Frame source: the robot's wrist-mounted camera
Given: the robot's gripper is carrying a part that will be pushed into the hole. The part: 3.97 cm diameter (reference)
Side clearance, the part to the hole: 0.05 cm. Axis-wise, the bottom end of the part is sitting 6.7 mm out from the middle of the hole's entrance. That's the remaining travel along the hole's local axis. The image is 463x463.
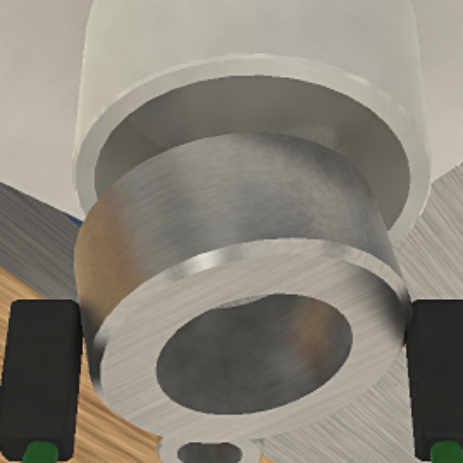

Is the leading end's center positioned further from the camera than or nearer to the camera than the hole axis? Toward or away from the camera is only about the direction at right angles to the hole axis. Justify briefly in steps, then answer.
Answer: Leading end at (228, 249), hole at (252, 191)
Gap along the axis ≈ 6.7 mm
Pushed straight in, it lands at (228, 208)
Its miss has a component of 17.2 px further from the camera
Scale that way ≈ 4.91 px/mm
Offset = 17.2 / 4.91 = 3.5 mm
Answer: Further
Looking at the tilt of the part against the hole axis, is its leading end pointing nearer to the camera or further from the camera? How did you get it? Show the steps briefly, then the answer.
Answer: If it were straight, the part would be seen about 53° from end-on
It's seen about 49° from end-on
Its rear end leans 53 - 49 = 4° nearer to the camera, so its leading end points further from the camera
Answer: Further
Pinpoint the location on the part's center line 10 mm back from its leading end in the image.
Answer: (243, 309)
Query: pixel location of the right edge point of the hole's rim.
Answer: (408, 192)
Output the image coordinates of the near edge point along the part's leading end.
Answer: (224, 134)
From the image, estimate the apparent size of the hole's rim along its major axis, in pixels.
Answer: 315
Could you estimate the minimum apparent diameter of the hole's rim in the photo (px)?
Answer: 206
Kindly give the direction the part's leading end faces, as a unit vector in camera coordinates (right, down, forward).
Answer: [-0.20, -0.81, 0.55]
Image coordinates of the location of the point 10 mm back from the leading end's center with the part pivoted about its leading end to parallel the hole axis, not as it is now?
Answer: (227, 313)
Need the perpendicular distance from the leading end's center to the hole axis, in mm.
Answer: 4.7
